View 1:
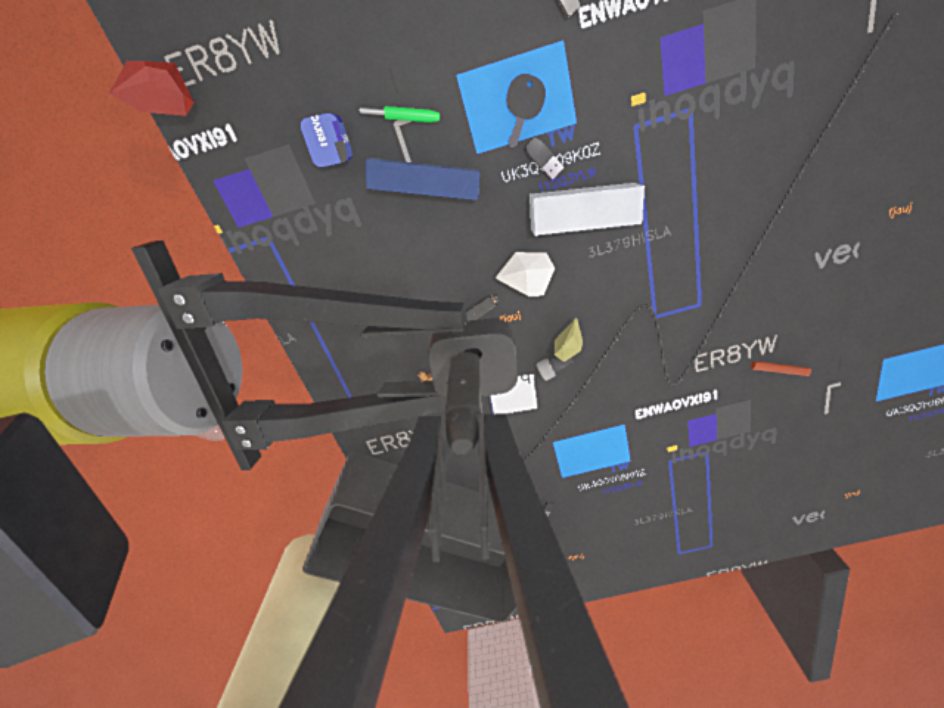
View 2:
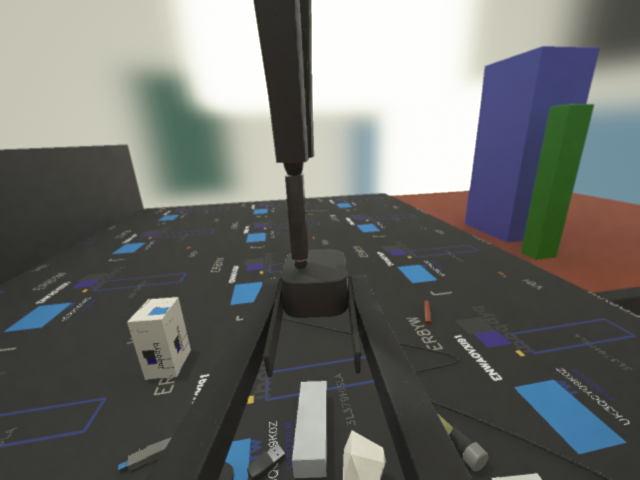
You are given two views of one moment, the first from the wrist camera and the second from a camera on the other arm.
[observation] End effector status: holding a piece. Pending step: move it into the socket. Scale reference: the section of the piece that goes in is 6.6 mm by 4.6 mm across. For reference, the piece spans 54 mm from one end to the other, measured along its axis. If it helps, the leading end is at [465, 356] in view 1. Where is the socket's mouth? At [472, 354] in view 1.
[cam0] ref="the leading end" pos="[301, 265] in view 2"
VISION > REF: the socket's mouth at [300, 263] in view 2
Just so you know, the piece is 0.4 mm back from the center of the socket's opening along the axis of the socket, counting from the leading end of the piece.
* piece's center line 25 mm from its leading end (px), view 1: [464, 391]
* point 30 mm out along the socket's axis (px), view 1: [472, 396]
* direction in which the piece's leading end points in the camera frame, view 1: [-0.04, -0.48, 0.88]
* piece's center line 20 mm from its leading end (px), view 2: [297, 220]
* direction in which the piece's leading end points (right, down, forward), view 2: [0.03, 0.93, 0.36]
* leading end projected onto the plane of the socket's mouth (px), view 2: [301, 266]
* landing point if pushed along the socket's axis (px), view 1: [465, 356]
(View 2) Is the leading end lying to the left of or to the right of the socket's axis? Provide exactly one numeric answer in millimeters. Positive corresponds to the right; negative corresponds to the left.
0.0
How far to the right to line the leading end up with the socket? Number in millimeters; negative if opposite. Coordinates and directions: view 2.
0.0
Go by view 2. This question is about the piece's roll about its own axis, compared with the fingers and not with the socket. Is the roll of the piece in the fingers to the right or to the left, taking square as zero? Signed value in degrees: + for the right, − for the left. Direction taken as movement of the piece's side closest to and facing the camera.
4.6
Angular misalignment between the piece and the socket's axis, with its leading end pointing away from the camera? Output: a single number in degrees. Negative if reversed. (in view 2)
0.0
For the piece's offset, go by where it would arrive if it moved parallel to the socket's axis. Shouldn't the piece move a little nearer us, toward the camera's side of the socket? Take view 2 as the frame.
No
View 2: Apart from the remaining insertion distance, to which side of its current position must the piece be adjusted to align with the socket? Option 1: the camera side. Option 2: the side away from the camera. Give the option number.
2
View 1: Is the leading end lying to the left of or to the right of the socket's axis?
left
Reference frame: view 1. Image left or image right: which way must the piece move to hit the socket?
Image right
